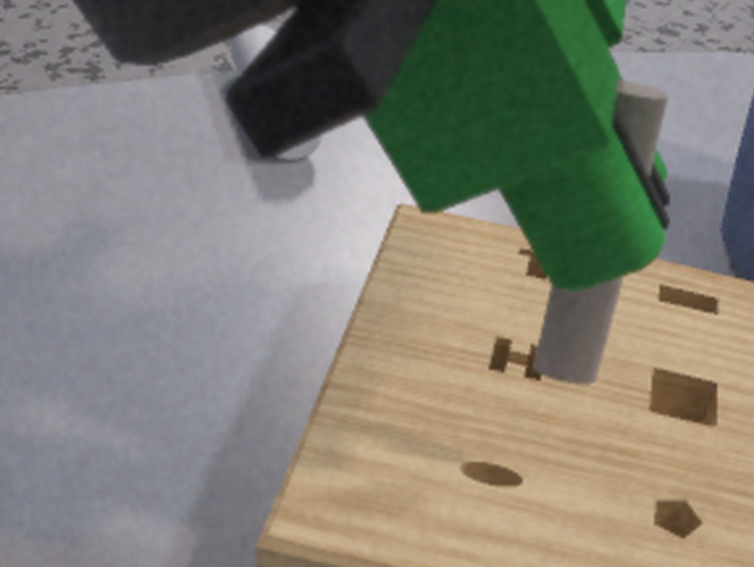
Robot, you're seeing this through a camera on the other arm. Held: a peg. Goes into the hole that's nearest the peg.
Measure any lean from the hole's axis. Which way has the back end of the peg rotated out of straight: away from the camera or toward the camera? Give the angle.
Away from the camera, 2°

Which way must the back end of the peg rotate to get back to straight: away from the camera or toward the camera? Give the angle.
Toward the camera, 2°

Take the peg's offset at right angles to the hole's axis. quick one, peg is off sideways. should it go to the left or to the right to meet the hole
to the left

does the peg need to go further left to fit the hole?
yes
